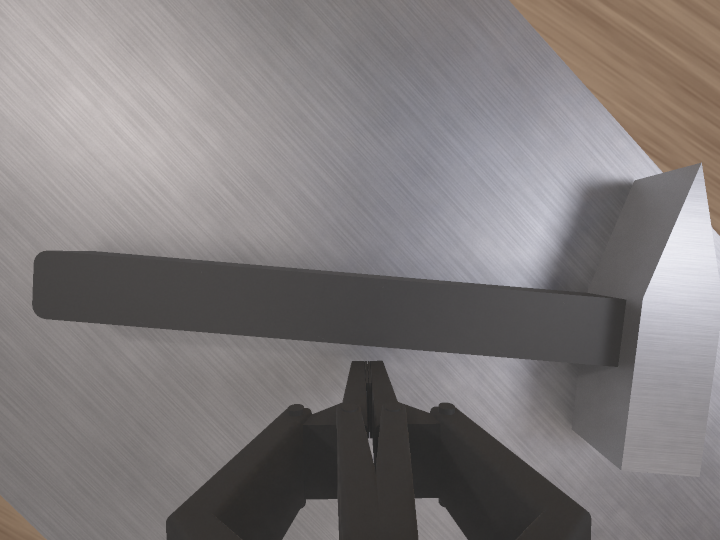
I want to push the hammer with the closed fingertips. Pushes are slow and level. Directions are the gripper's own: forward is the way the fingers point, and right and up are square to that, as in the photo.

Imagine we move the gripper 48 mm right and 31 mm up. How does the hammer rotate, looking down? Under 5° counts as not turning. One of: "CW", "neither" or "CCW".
CW
